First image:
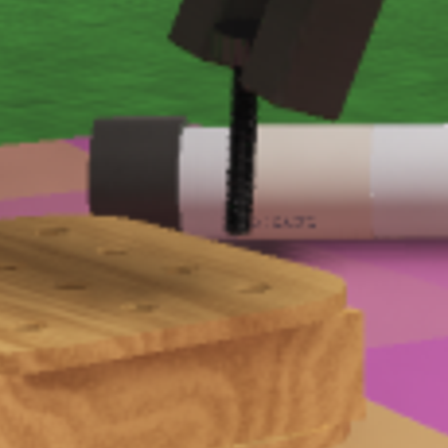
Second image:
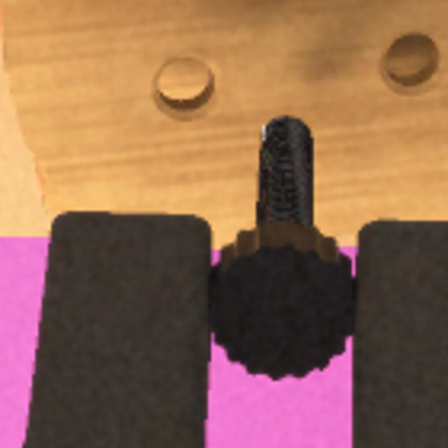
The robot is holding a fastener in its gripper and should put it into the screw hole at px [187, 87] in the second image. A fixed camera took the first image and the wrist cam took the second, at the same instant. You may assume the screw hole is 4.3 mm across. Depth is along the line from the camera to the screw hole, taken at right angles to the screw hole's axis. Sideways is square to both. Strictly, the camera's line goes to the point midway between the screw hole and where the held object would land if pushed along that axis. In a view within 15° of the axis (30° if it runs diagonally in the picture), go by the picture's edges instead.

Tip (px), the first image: [237, 231]
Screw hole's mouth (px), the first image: [251, 287]
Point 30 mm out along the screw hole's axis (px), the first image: [245, 69]
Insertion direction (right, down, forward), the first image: [0.02, 0.99, 0.11]
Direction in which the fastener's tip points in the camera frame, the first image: [-0.07, 0.96, 0.28]
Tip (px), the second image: [286, 139]
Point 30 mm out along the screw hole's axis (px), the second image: [254, 260]
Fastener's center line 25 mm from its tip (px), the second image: [282, 284]
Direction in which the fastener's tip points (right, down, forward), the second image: [0.01, -0.43, 0.90]
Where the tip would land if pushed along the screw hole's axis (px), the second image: [271, 105]
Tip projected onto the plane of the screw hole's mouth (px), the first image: [238, 278]
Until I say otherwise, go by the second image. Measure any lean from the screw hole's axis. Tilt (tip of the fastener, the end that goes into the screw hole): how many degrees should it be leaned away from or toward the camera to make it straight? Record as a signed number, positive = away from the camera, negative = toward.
-5°
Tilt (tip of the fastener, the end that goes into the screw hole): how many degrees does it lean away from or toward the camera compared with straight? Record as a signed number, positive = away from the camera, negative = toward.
5°
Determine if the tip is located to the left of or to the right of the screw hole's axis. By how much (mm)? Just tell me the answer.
Right, 5.3 mm
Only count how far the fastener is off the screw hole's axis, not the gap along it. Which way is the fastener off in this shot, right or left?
It's off to the right.
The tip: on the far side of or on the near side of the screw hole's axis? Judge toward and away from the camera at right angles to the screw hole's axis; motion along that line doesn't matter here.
Far side
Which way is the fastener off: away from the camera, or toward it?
away
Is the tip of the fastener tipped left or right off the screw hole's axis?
Right
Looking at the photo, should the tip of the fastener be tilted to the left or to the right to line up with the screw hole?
To the left.
